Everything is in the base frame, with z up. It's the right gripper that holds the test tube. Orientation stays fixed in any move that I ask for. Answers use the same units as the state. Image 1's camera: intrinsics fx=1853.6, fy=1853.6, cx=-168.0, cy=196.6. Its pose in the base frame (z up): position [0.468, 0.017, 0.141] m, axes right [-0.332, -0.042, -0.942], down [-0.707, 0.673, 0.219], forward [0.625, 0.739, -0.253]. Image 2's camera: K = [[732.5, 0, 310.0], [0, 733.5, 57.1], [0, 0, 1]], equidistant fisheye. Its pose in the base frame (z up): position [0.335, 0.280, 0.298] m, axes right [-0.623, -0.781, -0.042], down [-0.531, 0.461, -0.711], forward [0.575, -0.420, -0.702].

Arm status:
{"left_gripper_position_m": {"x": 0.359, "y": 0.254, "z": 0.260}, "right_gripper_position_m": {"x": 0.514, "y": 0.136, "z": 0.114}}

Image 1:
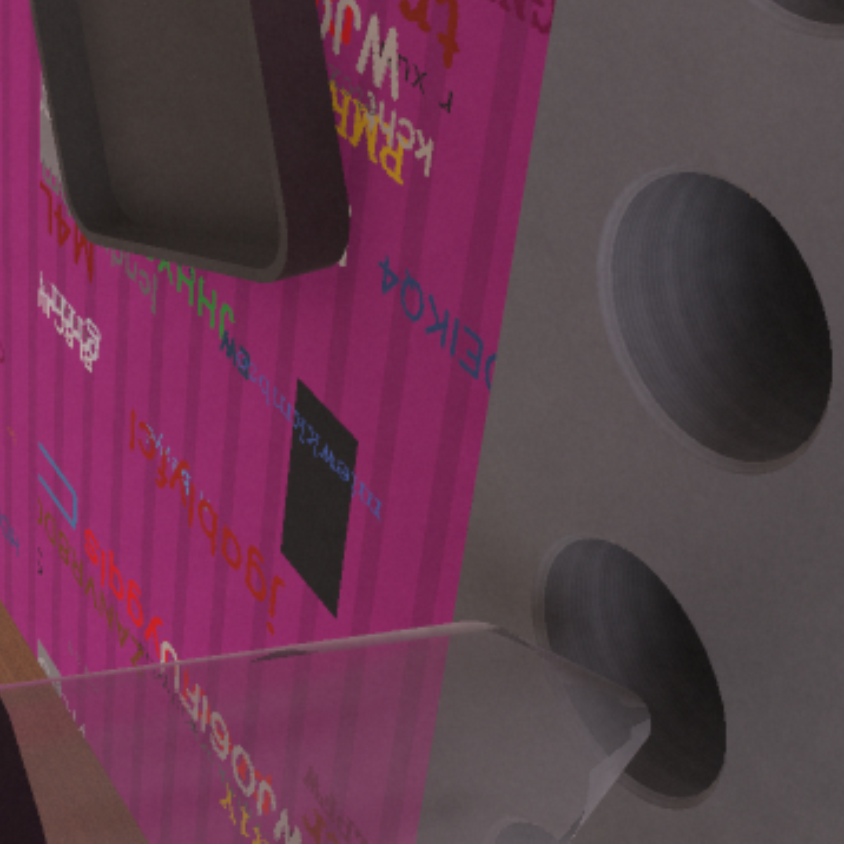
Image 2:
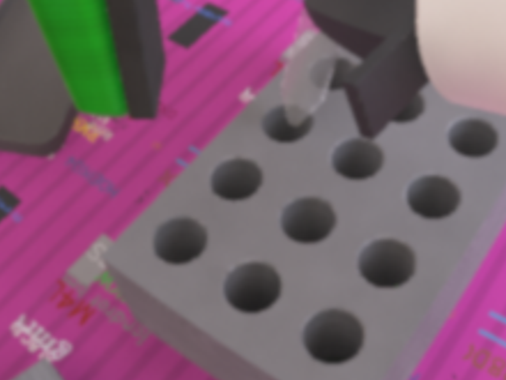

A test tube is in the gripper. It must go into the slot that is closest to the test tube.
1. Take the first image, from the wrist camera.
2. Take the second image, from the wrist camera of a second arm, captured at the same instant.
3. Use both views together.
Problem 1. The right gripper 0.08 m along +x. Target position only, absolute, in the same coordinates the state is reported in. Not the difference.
{"x": 0.594, "y": 0.136, "z": 0.114}
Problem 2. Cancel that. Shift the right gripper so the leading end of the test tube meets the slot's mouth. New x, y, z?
{"x": 0.518, "y": 0.137, "z": 0.111}
